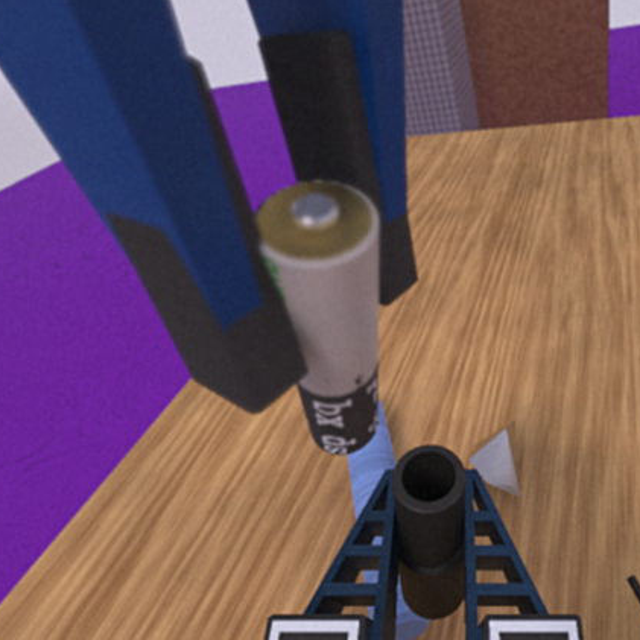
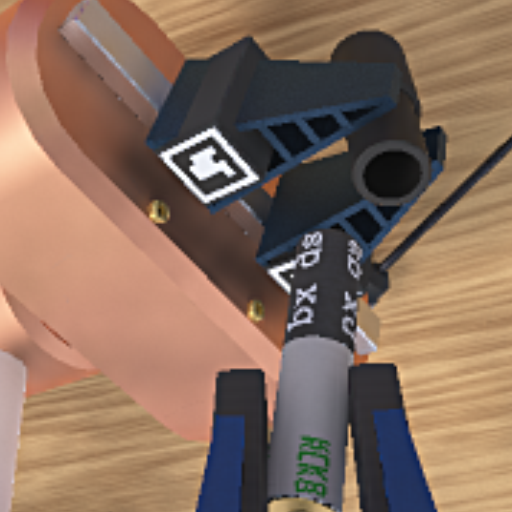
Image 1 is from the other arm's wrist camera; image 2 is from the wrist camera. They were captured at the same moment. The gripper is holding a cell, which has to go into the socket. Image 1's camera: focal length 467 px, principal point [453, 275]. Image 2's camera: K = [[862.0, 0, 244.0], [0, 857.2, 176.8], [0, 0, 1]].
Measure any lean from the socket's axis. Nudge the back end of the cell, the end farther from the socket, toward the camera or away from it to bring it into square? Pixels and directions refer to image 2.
Toward the camera
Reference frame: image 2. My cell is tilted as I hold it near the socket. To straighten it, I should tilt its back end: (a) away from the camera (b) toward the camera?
b
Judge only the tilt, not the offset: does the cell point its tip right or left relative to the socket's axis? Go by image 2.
right
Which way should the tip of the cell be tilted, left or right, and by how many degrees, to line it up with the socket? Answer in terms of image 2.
Left, 10 degrees
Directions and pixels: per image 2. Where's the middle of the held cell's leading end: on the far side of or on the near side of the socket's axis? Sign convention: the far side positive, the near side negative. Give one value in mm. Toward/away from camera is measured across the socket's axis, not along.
-7.1
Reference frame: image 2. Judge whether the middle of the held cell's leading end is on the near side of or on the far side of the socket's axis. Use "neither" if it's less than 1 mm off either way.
near side
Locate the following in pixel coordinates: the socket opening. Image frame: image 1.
[428, 475]
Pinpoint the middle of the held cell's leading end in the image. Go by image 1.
[344, 422]
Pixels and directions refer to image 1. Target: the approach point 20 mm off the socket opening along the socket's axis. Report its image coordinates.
[425, 413]
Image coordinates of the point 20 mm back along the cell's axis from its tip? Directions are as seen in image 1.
[335, 358]
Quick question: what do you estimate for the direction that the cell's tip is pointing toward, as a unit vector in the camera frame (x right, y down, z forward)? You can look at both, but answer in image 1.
[-0.12, 0.64, 0.76]
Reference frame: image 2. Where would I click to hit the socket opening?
[392, 175]
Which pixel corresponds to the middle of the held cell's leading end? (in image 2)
[329, 247]
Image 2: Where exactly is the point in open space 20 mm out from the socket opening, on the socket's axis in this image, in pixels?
[406, 236]
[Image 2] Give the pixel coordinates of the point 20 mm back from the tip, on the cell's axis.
[318, 353]
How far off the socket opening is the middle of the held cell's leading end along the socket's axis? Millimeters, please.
29.1 mm
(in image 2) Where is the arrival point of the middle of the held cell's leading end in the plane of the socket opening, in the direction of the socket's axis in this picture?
[320, 155]
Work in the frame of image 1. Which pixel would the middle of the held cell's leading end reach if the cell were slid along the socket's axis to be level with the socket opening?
[364, 517]
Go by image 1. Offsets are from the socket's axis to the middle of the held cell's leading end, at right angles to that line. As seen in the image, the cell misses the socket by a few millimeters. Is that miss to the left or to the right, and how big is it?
To the left, 13.5 mm
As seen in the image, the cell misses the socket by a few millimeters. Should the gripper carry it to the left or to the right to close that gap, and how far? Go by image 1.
To the right, 13.5 mm
